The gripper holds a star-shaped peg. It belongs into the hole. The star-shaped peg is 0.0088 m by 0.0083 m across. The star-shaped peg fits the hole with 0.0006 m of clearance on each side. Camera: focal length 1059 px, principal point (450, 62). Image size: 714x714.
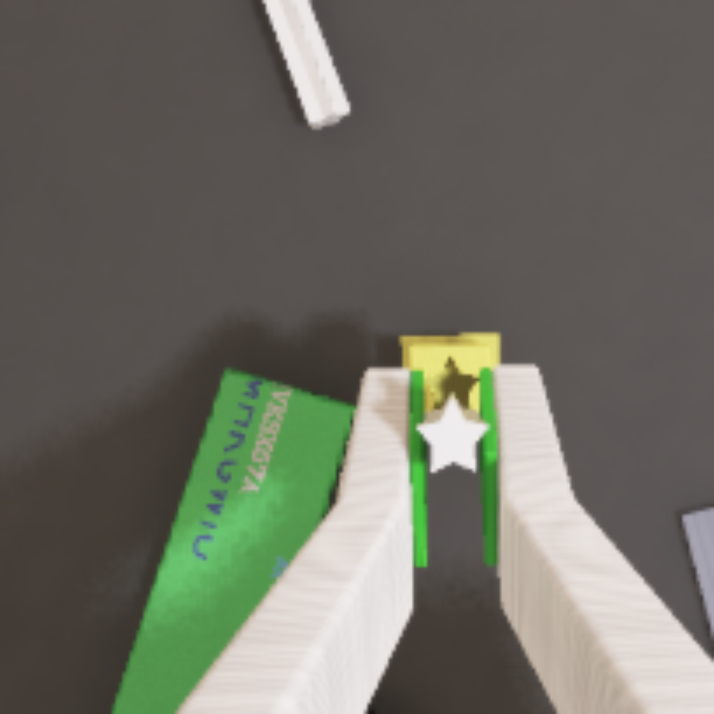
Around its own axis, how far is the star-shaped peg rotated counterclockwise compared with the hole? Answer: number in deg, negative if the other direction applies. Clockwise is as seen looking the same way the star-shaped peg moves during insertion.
0

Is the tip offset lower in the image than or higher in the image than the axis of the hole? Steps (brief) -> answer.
Tip at (452, 420), hole at (451, 388)
Gap along the axis ≈ 8.3 mm
Pushed straight in, it lands at (452, 418)
Its miss has a component of 30.0 px down in the image
Scale that way ≈ 5.98 px/mm
Offset = 30.0 / 5.98 = 5.0 mm
So: Lower

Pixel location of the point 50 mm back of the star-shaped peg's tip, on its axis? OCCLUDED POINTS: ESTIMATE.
(453, 437)

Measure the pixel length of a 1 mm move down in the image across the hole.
5.9

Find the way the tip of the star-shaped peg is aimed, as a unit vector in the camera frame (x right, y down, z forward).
[0.00, 0.28, 0.96]

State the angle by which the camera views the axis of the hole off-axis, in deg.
1°

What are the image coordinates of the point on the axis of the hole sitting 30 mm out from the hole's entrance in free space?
(451, 391)

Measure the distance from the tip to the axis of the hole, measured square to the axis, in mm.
5.0 mm

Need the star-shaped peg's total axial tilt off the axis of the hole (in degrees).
0°
